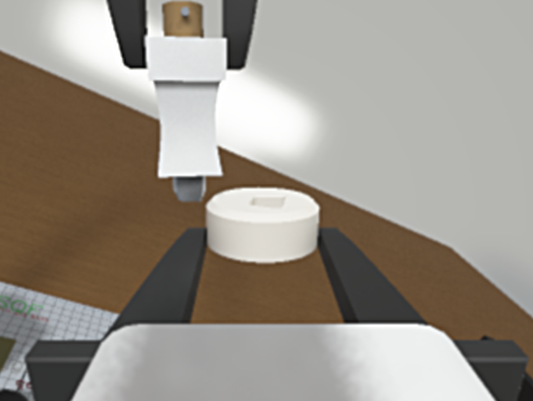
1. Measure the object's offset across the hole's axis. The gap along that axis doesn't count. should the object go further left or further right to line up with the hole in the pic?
further right
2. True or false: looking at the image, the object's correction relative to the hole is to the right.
True
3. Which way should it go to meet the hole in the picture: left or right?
Right
